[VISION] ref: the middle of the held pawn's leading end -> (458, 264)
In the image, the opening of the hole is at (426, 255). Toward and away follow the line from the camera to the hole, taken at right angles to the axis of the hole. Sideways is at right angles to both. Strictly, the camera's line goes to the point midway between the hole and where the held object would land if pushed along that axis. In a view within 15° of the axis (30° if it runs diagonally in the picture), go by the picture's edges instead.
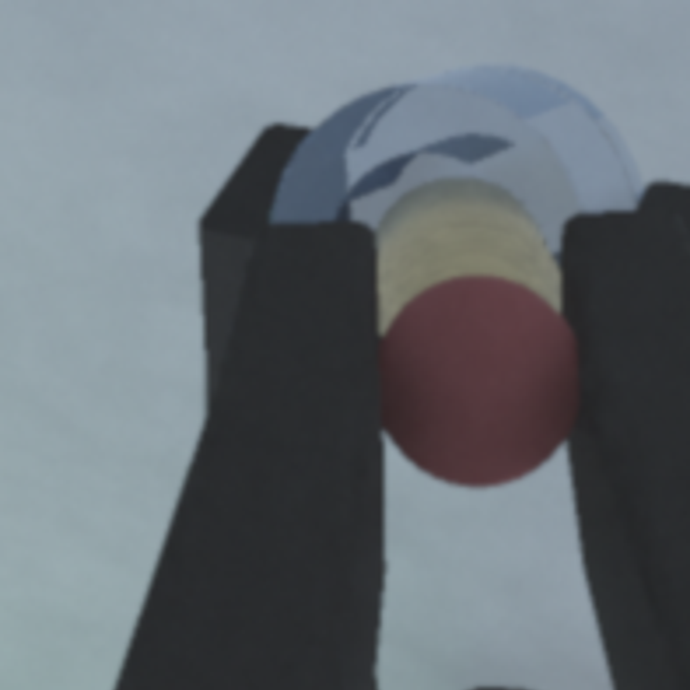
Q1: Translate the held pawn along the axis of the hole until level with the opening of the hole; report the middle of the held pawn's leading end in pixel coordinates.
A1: (472, 257)
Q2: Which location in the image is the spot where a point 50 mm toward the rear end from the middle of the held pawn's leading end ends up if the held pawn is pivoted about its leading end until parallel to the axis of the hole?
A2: (235, 388)
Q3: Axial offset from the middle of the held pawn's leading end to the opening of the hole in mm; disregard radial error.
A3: 4.2 mm
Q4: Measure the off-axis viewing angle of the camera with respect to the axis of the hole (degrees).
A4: 22°
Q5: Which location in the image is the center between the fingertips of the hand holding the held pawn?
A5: (470, 322)
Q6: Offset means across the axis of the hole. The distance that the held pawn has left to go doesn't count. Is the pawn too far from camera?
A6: No
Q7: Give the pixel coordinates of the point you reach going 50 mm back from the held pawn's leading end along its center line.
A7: (480, 393)
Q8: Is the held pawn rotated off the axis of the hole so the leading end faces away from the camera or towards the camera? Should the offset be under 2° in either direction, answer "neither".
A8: away
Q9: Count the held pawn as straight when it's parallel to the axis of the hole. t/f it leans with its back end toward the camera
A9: true
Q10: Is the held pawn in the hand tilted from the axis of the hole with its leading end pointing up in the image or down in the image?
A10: up
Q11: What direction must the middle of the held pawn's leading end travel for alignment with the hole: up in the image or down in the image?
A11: up
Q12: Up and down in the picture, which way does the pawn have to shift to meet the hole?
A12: Up
